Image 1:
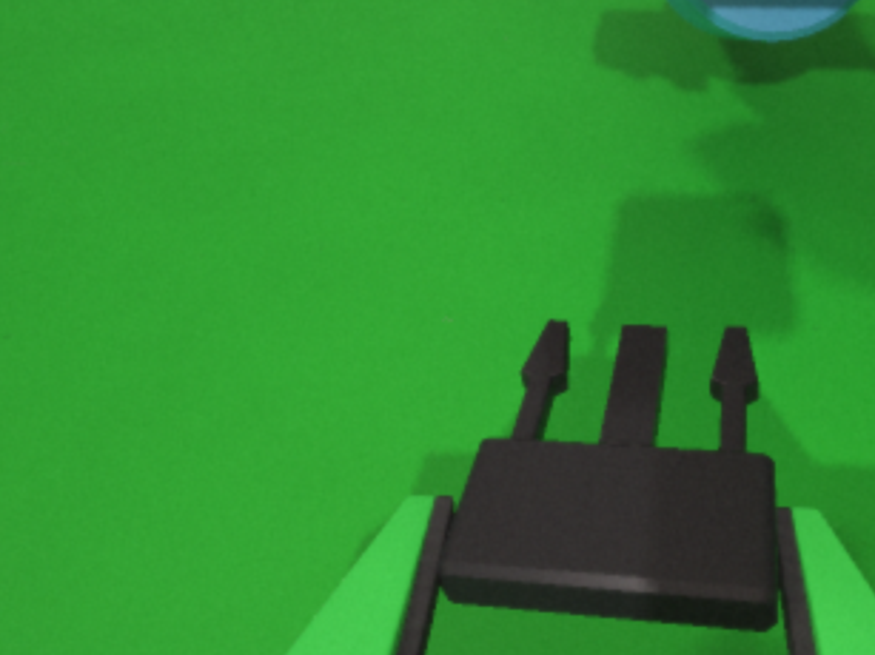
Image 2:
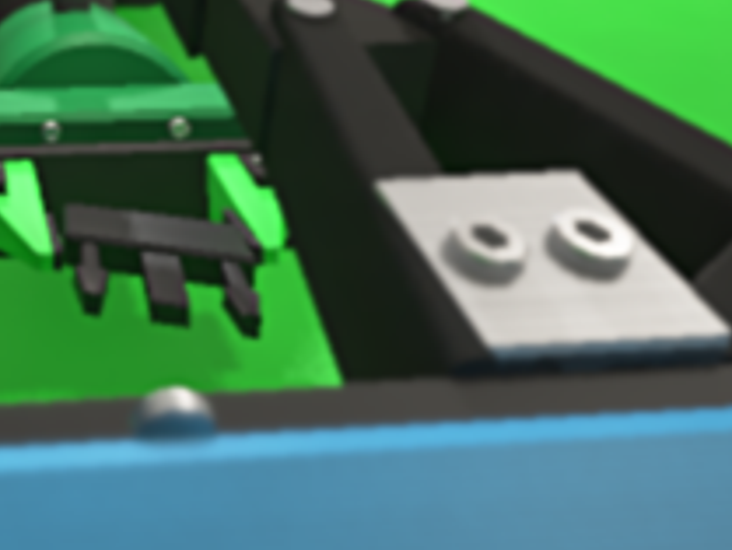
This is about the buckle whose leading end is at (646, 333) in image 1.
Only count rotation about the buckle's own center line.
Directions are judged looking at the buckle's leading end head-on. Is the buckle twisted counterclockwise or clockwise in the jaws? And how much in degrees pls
Clockwise, 6°

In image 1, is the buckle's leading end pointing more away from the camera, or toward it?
Away

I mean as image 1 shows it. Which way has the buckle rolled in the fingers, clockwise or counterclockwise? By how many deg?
Counterclockwise, 6°
